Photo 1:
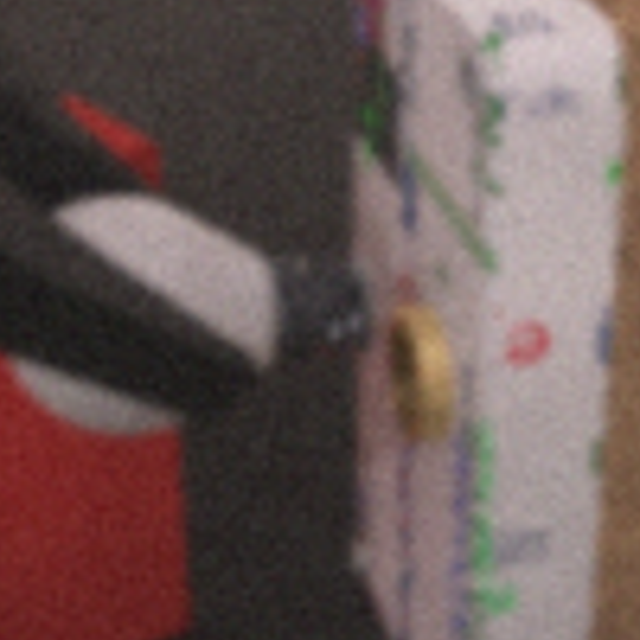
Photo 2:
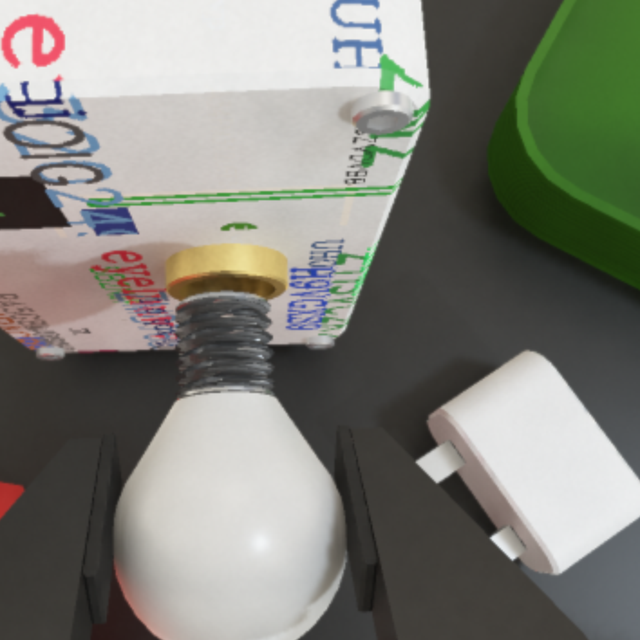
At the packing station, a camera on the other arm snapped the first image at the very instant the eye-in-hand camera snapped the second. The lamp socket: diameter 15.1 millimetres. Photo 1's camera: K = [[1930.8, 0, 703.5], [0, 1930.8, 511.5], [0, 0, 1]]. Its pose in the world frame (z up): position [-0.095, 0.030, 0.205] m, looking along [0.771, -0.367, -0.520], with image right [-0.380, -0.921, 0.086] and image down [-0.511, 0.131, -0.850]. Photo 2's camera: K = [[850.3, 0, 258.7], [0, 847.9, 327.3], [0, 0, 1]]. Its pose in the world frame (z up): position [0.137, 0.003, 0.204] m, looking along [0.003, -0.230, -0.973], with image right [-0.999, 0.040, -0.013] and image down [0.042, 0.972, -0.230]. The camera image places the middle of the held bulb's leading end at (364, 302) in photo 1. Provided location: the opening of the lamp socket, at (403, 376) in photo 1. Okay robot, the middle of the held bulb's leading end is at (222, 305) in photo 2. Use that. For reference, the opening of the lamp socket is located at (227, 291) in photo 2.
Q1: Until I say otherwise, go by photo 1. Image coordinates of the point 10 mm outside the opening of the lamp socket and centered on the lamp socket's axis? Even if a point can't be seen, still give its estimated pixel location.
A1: (333, 384)
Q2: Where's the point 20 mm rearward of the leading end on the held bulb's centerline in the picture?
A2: (217, 311)
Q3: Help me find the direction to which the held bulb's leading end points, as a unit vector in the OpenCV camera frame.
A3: [0.92, -0.10, 0.39]
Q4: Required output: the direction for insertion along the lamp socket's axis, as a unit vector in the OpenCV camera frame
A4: [0.92, -0.13, 0.37]
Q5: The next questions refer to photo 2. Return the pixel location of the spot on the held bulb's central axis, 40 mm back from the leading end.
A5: (232, 599)
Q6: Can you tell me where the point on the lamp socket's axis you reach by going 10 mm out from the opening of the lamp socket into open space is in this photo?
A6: (229, 353)
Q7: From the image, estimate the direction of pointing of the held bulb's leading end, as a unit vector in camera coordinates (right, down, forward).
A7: [-0.04, -0.96, 0.27]
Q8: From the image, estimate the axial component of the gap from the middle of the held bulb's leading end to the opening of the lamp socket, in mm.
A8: 5.5 mm
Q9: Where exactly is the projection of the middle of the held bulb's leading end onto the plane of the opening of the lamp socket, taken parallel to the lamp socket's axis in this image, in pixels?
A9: (221, 268)
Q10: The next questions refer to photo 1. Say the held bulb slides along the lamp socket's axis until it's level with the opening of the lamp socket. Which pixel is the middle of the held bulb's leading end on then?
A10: (403, 299)
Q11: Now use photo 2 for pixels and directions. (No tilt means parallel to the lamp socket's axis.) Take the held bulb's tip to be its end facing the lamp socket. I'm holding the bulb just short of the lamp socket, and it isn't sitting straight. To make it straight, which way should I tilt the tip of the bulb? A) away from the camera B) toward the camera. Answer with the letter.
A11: B
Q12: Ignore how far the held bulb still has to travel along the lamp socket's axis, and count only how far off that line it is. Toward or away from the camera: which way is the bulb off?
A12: Toward the camera
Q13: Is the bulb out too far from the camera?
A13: No
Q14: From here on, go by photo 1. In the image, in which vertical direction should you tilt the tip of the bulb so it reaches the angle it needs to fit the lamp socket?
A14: Up
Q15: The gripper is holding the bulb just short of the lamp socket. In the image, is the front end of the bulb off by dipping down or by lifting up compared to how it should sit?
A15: down
